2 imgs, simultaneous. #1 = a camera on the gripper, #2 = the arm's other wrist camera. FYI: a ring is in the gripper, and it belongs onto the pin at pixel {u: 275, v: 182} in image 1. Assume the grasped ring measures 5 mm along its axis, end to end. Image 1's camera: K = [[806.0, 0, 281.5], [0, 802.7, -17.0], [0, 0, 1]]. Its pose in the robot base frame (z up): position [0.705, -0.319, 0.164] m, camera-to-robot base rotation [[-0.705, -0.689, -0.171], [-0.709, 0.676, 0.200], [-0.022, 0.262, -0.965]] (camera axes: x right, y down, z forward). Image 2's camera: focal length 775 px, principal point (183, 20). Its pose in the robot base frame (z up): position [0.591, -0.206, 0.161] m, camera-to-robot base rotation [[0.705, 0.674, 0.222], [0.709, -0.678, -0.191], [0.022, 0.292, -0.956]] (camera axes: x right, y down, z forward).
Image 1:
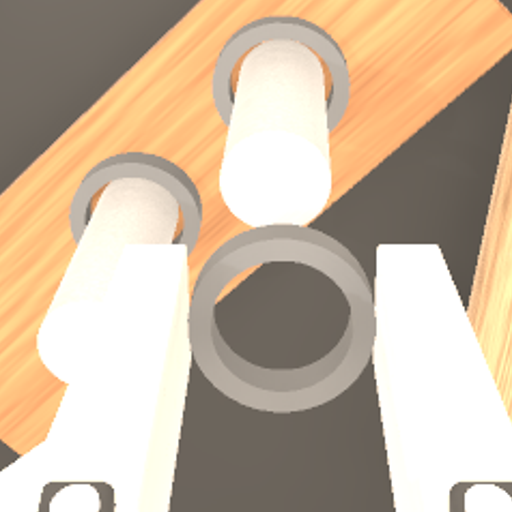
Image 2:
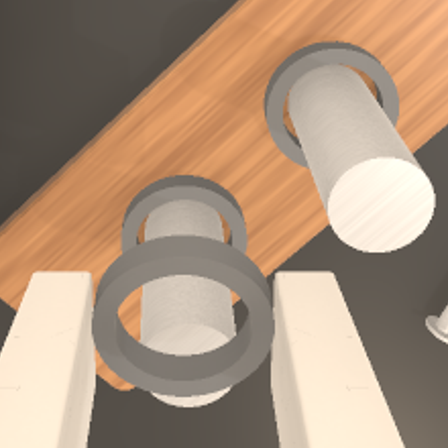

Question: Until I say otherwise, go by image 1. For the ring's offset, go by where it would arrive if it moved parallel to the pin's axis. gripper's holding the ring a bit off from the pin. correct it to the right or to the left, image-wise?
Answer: to the left
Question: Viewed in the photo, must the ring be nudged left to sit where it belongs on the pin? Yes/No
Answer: Yes
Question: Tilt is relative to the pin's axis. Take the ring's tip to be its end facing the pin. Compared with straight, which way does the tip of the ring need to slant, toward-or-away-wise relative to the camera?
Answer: Toward the camera
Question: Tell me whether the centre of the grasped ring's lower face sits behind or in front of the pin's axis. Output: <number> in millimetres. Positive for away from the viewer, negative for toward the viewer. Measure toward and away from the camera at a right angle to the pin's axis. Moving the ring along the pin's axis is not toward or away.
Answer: +17.8
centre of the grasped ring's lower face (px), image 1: (282, 307)
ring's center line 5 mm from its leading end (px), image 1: (282, 326)
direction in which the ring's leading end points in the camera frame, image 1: [0.00, -0.16, 0.99]
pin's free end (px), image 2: (189, 366)
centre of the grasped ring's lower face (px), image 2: (183, 305)
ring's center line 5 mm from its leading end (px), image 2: (183, 328)
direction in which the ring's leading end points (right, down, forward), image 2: [0.00, -0.39, 0.92]
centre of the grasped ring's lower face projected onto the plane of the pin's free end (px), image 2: (182, 278)
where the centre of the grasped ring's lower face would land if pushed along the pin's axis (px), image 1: (282, 280)
